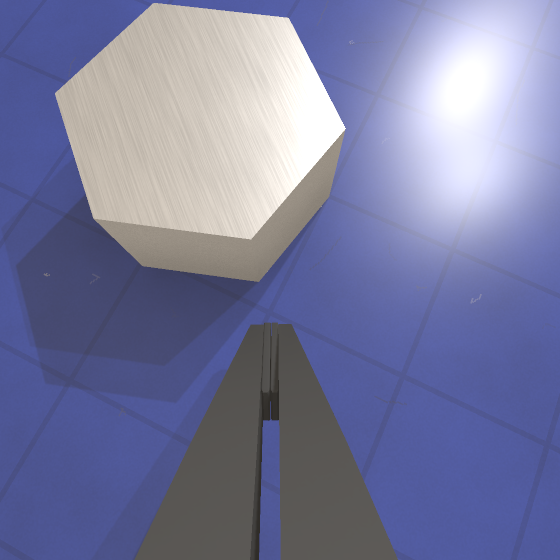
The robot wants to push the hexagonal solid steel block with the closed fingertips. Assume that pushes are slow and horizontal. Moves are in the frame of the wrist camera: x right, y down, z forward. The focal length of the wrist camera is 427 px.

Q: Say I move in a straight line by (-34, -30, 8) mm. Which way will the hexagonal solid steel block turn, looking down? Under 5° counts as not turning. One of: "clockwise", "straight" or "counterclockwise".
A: clockwise

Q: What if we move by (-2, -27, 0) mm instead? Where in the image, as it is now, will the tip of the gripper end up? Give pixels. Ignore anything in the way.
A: (265, 254)
